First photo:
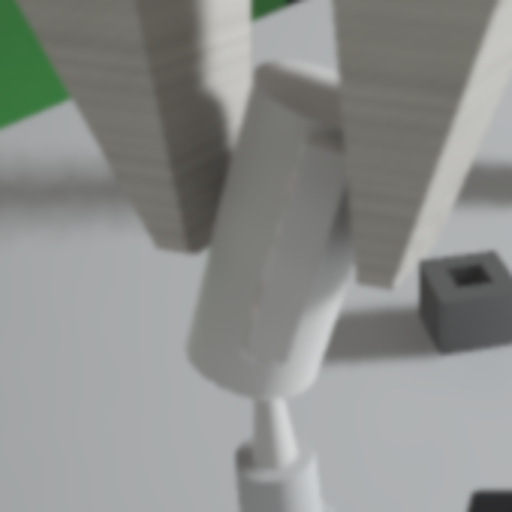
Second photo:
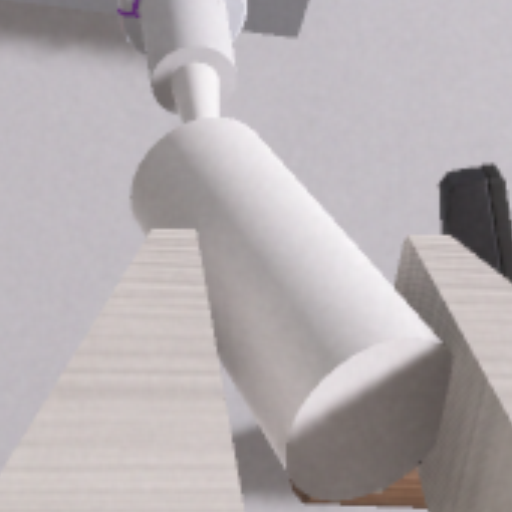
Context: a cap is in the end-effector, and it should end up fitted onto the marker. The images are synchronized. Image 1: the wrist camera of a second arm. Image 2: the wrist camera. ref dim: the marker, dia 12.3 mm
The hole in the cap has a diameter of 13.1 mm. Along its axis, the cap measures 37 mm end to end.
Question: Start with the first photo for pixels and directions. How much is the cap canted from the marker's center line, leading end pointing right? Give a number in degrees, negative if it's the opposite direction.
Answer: -19
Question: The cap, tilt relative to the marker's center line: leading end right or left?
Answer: Left
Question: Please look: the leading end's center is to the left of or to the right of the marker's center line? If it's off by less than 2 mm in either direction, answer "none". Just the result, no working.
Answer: none
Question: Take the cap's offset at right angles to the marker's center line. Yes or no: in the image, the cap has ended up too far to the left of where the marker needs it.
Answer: Yes
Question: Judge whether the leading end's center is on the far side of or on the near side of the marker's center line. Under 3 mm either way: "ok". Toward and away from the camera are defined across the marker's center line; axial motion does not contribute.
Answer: ok
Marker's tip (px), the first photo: (267, 392)
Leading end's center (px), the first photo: (251, 358)
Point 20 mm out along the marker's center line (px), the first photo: (252, 263)
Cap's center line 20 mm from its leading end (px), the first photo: (290, 227)
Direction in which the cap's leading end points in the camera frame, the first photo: [-0.36, 0.77, 0.52]
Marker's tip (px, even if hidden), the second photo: (202, 137)
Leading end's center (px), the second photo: (198, 181)
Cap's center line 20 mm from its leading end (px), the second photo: (280, 292)
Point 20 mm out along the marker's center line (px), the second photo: (222, 262)
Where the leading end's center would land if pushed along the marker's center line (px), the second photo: (193, 145)
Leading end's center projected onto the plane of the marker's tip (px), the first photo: (256, 396)
